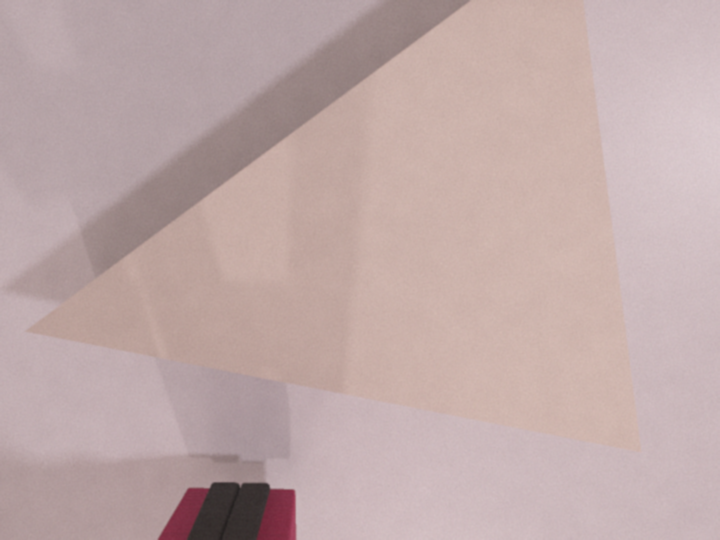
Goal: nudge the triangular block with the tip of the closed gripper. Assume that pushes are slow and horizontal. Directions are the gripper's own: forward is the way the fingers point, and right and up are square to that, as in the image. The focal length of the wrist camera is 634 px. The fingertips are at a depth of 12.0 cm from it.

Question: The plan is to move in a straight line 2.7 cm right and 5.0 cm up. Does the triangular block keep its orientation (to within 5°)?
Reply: Yes
